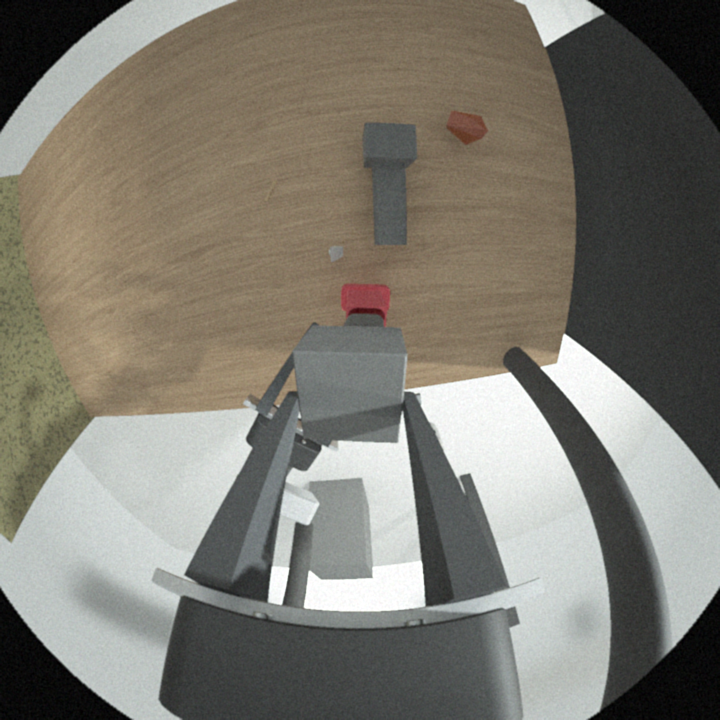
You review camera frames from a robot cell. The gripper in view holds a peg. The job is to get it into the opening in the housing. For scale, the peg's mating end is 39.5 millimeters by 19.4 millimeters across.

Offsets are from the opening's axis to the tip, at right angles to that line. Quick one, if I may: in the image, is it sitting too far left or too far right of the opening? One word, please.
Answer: left
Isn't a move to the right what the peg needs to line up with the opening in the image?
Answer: Yes
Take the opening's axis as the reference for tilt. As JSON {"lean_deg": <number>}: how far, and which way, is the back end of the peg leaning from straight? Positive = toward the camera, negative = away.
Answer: {"lean_deg": 6.2}
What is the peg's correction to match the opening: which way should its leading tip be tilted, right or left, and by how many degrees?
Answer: Left, 5.1 degrees
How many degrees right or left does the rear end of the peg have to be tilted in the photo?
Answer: 5.1° right.
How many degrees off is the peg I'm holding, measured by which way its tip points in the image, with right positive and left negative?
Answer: 5.1°
